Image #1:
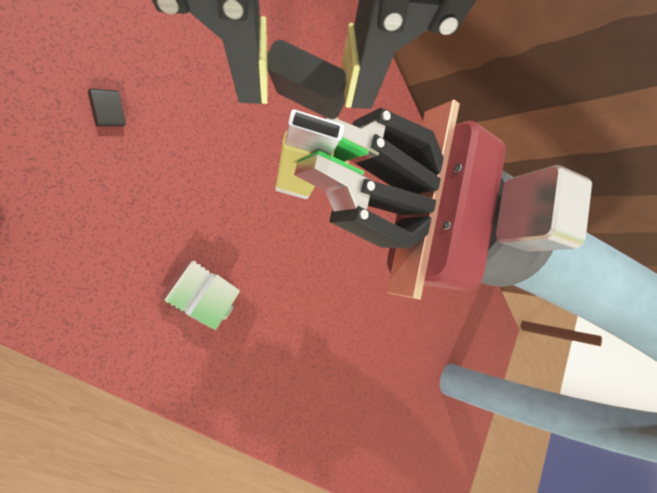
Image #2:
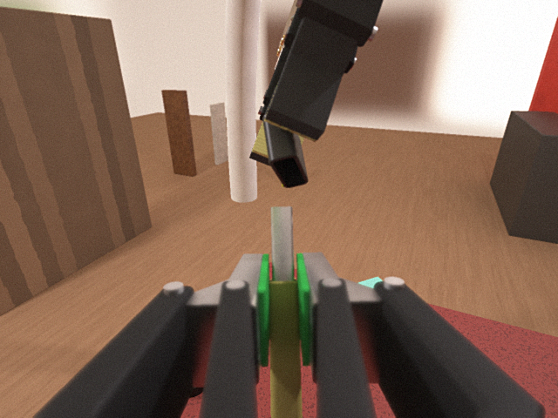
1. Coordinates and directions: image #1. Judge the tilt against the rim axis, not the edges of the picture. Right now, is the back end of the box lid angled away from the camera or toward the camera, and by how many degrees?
Toward the camera, 7.9 degrees
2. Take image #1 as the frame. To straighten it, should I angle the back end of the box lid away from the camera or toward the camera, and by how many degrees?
Away from the camera, 7.9 degrees
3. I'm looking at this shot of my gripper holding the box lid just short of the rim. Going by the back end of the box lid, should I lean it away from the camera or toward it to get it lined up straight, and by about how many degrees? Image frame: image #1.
Away from the camera, 7.9°
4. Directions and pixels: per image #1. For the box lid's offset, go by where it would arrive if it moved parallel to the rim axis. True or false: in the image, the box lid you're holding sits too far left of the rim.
True
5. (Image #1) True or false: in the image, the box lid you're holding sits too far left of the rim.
True
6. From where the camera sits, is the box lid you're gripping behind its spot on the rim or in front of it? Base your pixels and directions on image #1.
Behind
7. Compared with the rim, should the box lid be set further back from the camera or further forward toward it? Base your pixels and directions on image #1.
Further forward
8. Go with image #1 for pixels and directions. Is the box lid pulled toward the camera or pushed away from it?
pushed
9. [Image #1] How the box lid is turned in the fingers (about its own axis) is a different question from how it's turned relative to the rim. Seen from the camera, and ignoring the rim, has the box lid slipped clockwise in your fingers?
Yes
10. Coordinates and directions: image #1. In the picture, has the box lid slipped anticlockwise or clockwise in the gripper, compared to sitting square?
clockwise
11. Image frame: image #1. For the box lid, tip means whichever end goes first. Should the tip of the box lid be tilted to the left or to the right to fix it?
The tip should be tilted to the left.
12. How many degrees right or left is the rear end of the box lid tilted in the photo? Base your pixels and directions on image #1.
11.1° left.
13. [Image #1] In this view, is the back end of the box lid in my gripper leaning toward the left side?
Yes
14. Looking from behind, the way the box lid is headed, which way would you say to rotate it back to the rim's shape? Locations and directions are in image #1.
Counterclockwise.
